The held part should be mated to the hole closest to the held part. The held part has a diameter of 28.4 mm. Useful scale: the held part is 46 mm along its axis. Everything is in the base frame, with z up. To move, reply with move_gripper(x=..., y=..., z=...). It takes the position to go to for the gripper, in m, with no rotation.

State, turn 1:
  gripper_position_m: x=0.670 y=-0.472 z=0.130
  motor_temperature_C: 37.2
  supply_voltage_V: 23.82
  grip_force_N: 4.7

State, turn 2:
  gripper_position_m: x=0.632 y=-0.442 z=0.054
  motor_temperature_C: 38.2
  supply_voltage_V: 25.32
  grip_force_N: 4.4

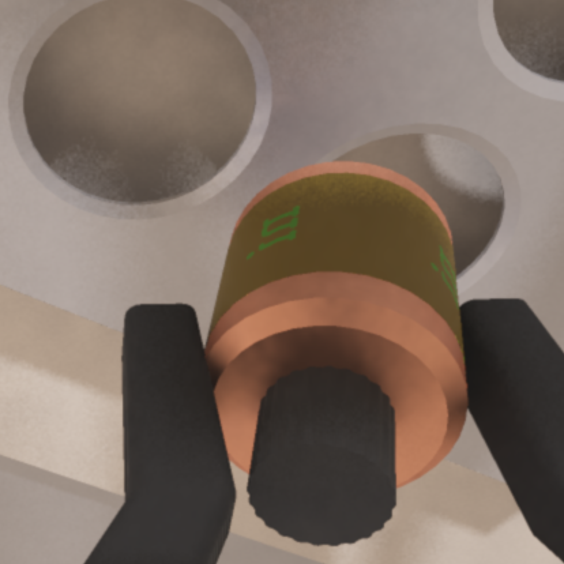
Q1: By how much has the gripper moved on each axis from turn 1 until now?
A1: x=-0.038 y=0.030 z=-0.076

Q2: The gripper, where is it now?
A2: x=0.632 y=-0.442 z=0.054

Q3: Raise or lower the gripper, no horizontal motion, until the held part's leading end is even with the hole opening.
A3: move_gripper(x=0.632, y=-0.442, z=0.040)
